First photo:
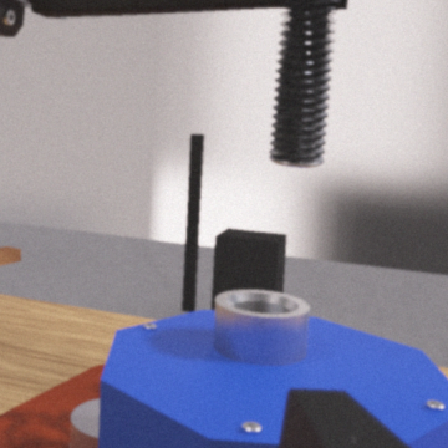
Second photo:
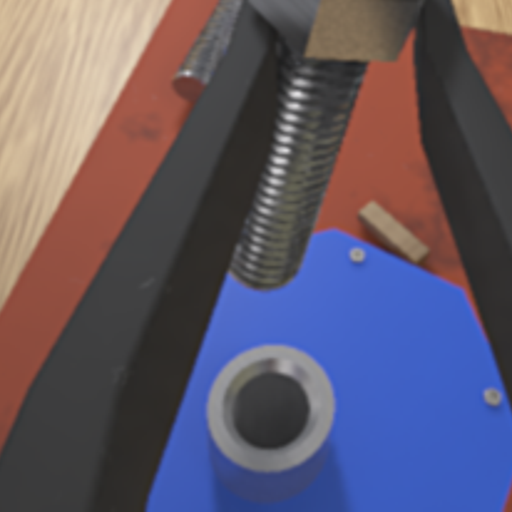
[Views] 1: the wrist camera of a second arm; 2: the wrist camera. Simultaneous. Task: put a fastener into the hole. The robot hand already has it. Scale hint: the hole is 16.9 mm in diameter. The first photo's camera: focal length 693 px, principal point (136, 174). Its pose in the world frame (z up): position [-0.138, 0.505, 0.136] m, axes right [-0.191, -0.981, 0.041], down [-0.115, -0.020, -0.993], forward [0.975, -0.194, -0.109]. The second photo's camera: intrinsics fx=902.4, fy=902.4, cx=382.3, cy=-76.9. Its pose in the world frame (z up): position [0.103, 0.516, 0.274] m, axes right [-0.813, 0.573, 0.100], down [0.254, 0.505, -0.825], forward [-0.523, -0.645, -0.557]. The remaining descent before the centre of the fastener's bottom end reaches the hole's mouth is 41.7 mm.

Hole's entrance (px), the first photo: (262, 302)
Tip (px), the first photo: (295, 161)
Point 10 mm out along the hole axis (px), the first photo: (264, 269)
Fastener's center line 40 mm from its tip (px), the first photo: (308, 17)
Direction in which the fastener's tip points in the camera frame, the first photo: [-0.02, 0.96, 0.27]
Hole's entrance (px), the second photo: (271, 404)
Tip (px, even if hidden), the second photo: (262, 258)
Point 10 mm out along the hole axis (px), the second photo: (273, 379)
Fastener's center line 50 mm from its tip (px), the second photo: (319, 66)
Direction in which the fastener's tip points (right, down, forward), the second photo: [-0.26, 0.83, 0.50]
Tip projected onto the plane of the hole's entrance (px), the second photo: (257, 375)
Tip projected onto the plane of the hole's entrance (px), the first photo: (286, 302)

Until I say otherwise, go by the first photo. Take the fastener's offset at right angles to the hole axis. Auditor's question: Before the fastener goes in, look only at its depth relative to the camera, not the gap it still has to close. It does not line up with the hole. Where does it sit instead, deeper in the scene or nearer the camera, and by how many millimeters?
Deeper in the scene, 2.4 mm

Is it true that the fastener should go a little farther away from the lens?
No

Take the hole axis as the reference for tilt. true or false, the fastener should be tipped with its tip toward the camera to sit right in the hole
true

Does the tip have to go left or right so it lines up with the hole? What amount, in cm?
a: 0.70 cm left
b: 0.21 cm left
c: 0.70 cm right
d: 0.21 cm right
a
